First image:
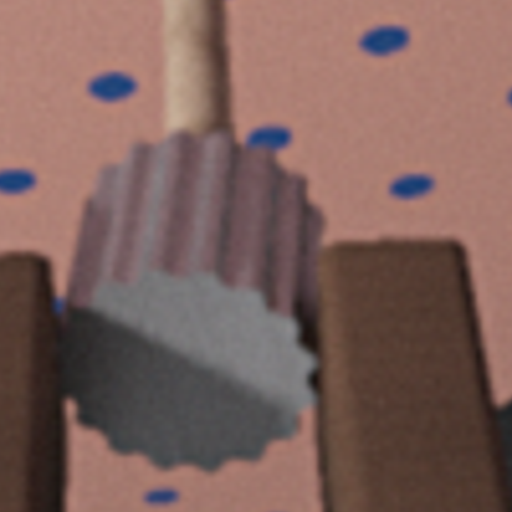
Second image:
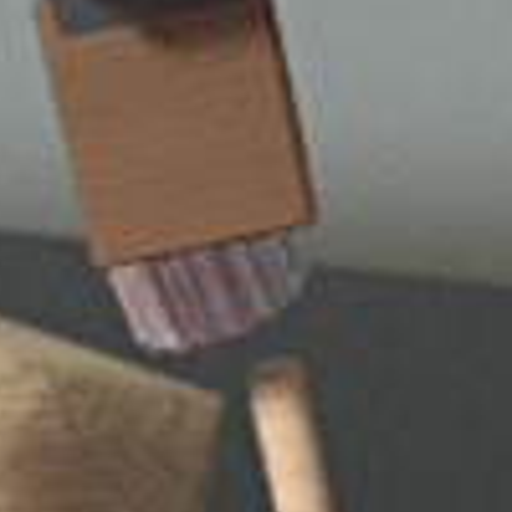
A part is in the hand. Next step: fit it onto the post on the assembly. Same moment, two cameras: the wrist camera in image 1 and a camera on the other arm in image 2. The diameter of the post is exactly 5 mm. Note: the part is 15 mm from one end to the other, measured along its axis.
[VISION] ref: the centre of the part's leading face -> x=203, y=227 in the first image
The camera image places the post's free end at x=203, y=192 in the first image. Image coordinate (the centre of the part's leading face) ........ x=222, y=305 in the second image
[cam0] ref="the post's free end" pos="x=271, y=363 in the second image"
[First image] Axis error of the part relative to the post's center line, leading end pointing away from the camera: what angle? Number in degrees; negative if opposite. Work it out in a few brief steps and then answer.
If it were straight, the part would be seen about 47° from end-on
It's seen about 39° from end-on
Its back end leans 47 - 39 = 8° nearer to the camera, so its leading end points further from the camera
So: +8
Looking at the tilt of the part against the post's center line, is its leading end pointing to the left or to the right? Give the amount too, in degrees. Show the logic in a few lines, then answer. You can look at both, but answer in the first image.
Leading end at x=203, y=227
10 mm back along its center line: x=190, y=325
If it were straight, that would be at x=209, y=342
The difference has a component of 18.0 px to the left
At about 15.48 px/mm, that's 18.0 / 15.48 = 1.2 mm
Its back end leans asin(1.2 / 10) = 7° that way, so its leading end points to the right
So: right, 7 degrees
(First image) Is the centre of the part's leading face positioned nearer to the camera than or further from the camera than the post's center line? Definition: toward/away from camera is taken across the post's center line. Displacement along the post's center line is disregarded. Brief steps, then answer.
The first image: leading end at x=203, y=227, post at x=203, y=192
The second image: leading end at x=222, y=305, post at x=271, y=363
Let g be the gap along the axis, d the offset away from the first image's camera, and s the offset to the right in the first image
s ≈ -0.1 mm
In the first image it looks 2.4 mm out along the axis: 0.72 g + 0.69 d = 2.4
In the second image it looks -3.2 mm across the axis (right is positive): 1.0 d + 0.02 s = -3.2
Solving: g = 6.4 mm, d = -3.2 mm
So: nearer
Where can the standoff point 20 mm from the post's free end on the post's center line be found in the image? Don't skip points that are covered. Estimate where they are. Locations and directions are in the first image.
x=214, y=418
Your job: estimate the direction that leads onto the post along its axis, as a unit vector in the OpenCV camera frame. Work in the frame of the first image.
[-0.02, -0.61, 0.79]
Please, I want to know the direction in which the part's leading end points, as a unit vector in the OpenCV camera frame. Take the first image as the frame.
[0.11, -0.48, 0.87]
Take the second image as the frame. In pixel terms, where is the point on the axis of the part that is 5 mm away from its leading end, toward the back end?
x=202, y=256
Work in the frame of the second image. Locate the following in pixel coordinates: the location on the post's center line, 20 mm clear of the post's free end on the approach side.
x=223, y=151
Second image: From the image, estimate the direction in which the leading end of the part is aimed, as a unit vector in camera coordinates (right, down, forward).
[0.34, 0.81, 0.47]
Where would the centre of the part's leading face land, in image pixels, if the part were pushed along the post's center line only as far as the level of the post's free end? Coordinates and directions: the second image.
x=238, y=371
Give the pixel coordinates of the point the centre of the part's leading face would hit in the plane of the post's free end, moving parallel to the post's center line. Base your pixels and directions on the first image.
x=200, y=161
